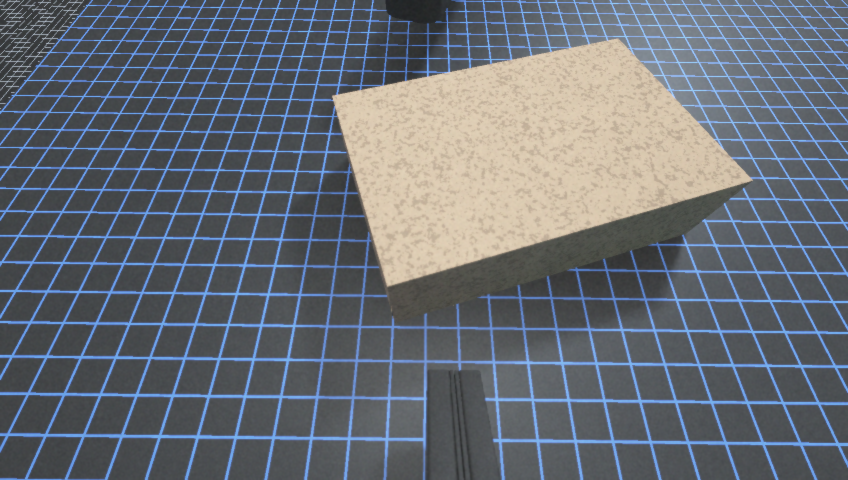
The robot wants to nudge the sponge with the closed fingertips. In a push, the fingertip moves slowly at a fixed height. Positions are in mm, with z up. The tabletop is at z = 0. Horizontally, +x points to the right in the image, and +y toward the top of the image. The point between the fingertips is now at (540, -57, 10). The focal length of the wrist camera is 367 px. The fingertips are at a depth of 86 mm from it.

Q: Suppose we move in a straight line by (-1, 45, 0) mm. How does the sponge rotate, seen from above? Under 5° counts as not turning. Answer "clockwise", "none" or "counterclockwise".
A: clockwise
